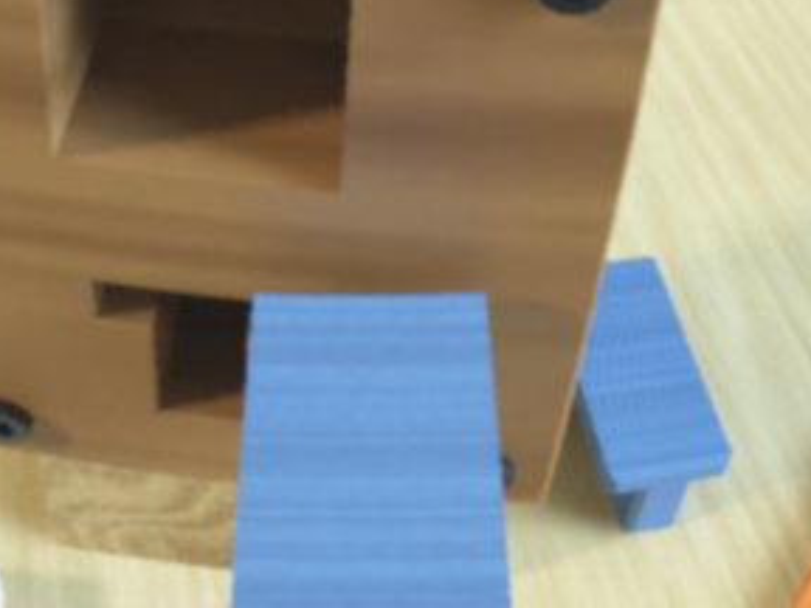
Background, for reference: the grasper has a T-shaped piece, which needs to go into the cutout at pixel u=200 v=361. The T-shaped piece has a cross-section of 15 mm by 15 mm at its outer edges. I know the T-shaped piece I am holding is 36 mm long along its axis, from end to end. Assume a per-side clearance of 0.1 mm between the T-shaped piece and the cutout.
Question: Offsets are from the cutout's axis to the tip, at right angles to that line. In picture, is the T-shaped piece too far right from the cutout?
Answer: Yes

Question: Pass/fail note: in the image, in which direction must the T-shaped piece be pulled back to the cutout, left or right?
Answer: Left

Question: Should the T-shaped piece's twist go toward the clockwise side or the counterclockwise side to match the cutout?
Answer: clockwise

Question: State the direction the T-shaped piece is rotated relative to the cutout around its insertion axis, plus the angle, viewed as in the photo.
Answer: counterclockwise, 3°

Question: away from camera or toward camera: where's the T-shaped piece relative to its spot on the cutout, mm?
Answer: toward camera, 5.9 mm

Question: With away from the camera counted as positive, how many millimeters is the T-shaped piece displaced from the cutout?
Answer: -5.9 mm

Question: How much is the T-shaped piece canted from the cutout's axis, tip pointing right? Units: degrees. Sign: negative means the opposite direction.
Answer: -4

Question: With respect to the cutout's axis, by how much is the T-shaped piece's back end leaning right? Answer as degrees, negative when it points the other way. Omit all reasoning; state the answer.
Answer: 4
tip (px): [369, 352]
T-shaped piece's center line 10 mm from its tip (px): [370, 468]
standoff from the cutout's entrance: 1.6 mm
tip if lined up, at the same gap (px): [196, 378]
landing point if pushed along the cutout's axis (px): [371, 335]
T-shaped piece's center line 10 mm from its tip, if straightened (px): [360, 466]
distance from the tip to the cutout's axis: 13.1 mm
